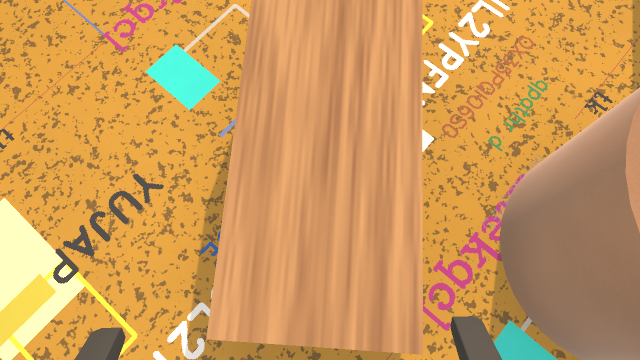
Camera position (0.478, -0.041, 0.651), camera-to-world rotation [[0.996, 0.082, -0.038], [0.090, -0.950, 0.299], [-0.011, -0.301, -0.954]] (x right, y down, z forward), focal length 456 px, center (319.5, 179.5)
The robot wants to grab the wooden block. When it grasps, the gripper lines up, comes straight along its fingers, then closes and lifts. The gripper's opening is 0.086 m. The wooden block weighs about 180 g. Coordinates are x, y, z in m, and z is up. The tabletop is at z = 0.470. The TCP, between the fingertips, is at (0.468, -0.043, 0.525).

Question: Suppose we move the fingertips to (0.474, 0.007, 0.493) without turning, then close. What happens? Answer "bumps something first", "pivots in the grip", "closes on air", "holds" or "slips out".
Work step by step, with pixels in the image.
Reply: Open fingertips: (207, 187) and (444, 179)
Their height above the table: 0.023 m
Way in: clear.
The fingers overlap it by 0.026 m from their tips.
Width at the pads: 0.066 m
Once gripped, the pads press on it about 5° from head-on.
Weight: about 180 g
Center of mass: (326, 166)
The pads can hold that.
Answer: holds

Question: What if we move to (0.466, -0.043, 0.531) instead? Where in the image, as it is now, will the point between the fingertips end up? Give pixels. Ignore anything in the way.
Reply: (276, 326)

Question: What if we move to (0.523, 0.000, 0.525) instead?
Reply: (494, 188)

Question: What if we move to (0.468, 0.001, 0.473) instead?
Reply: (310, 210)
